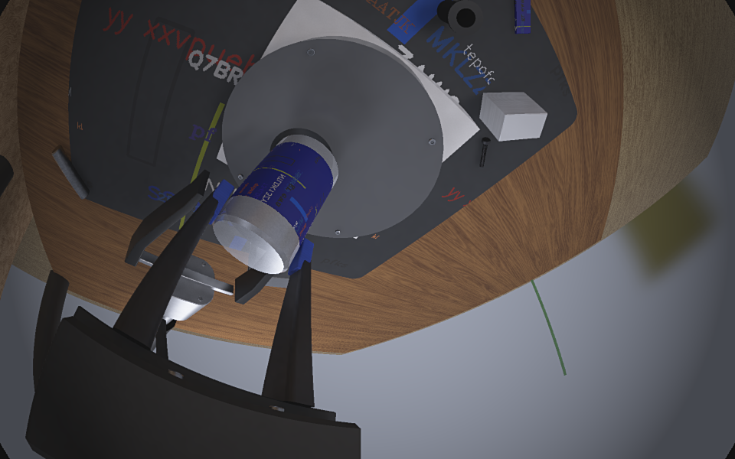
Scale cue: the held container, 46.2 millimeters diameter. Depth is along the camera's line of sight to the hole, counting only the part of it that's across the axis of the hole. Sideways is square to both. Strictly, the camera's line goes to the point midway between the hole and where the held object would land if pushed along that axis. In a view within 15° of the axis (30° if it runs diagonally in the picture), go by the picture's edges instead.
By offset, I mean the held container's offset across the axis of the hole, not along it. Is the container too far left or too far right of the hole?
right
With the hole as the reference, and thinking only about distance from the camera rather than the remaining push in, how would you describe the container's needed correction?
Further from the camera
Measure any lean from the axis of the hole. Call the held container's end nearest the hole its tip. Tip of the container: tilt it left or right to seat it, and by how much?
Left by 8°
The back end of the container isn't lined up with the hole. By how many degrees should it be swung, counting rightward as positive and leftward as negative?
+8°
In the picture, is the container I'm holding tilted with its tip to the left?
No
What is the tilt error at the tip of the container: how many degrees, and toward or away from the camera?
11° toward the camera
